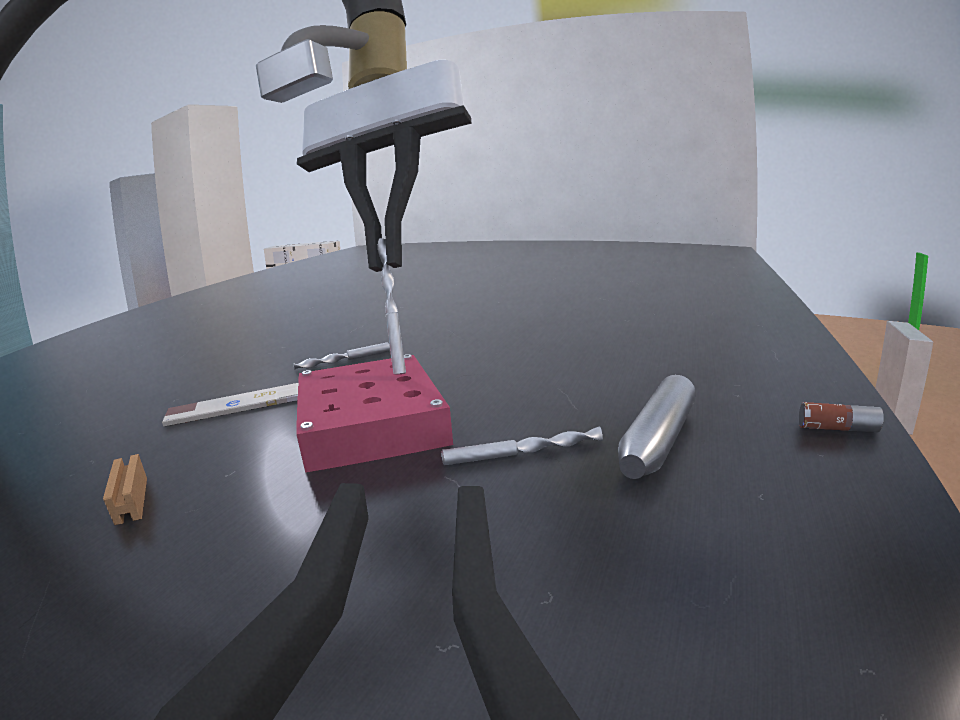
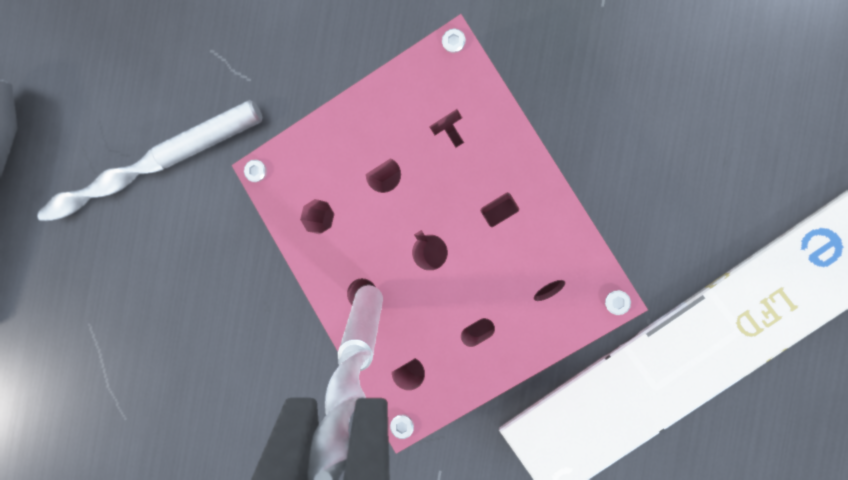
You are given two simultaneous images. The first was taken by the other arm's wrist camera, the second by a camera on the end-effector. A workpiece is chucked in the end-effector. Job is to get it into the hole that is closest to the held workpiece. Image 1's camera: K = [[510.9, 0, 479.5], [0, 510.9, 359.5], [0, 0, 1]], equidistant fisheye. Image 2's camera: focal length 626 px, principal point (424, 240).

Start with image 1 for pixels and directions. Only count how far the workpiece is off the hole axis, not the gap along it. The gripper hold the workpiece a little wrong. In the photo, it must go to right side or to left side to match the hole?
Right side
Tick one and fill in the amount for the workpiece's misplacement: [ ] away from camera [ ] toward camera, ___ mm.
Away from camera, 1.9 mm
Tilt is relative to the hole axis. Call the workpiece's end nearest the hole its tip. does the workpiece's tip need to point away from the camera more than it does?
yes
